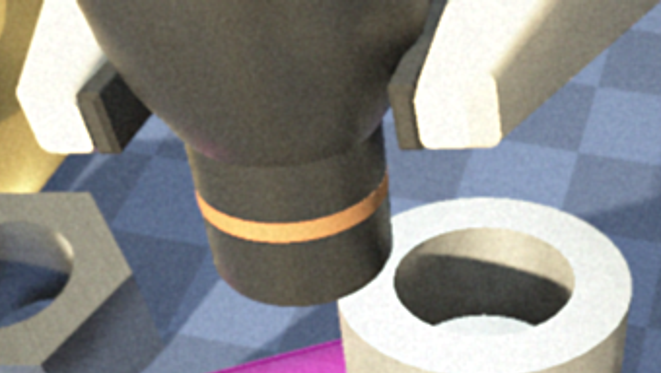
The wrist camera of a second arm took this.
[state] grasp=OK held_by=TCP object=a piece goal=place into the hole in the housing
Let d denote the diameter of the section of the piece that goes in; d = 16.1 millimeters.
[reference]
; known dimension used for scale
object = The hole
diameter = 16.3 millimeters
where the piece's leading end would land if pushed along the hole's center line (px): (306, 261)
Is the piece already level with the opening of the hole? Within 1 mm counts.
yes
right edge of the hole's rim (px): (574, 272)
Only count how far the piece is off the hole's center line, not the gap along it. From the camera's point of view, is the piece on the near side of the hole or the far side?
The far side.
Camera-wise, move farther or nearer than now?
Nearer
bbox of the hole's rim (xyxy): [392, 227, 575, 336]
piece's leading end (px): (305, 254)
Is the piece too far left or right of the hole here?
left
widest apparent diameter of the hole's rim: 183 px
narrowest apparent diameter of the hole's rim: 110 px
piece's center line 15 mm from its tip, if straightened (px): (281, 96)
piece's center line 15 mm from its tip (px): (279, 97)
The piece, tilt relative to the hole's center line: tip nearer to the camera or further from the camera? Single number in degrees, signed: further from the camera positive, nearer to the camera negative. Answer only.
0
